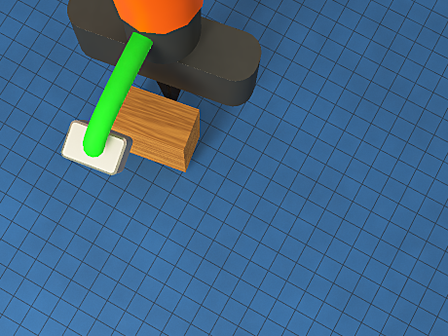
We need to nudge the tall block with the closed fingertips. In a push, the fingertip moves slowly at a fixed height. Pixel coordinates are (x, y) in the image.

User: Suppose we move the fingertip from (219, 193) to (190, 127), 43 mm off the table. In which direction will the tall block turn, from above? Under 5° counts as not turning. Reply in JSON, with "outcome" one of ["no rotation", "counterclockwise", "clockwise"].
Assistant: {"outcome": "counterclockwise"}

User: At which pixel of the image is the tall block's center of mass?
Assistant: (154, 129)

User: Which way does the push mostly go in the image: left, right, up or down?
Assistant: up
